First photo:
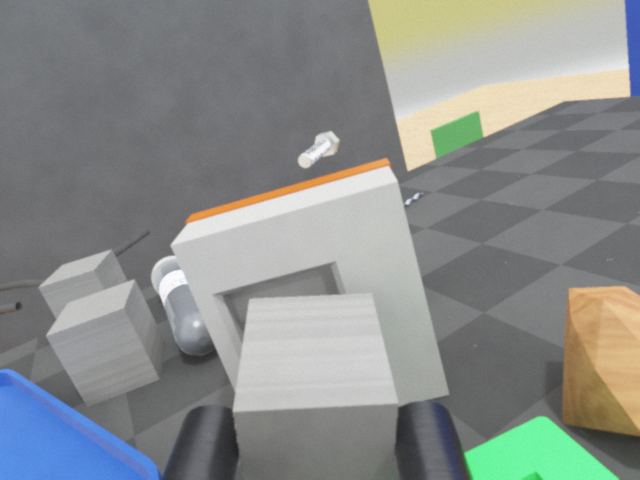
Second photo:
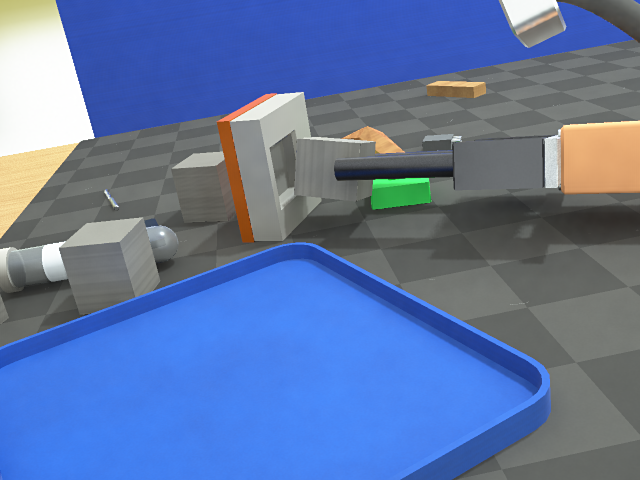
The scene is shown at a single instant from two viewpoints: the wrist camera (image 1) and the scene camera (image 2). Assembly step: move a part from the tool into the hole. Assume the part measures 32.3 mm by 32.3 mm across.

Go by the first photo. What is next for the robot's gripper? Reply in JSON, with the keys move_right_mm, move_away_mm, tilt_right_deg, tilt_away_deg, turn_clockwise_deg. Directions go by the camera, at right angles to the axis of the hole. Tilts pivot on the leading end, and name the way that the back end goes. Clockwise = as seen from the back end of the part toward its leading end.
{"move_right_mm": -5.9, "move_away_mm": 2.1, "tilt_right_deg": -3, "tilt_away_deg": -7, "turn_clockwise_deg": -15}
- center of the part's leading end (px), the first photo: (312,343)
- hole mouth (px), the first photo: (292,332)
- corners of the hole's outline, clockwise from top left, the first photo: (220,298), (331,269), (361,363), (258,388)
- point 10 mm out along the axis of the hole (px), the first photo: (290,351)
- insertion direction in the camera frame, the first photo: [0.00, -0.36, 0.93]
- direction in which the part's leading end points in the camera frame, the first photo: [-0.04, -0.48, 0.88]
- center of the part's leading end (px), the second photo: (305,165)
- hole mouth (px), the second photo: (288,168)
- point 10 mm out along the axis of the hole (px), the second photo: (303,168)
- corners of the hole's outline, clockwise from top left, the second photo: (271,150), (294,133), (303,185), (282,205)
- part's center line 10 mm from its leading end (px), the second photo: (321,166)
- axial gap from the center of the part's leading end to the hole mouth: 8.5 mm
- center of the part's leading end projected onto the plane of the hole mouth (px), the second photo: (292,165)
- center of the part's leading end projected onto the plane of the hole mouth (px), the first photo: (313,327)
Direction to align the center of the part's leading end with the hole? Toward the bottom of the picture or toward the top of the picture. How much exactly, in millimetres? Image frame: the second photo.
down, 1.8 mm
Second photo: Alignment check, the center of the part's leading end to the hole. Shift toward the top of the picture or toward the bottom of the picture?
down
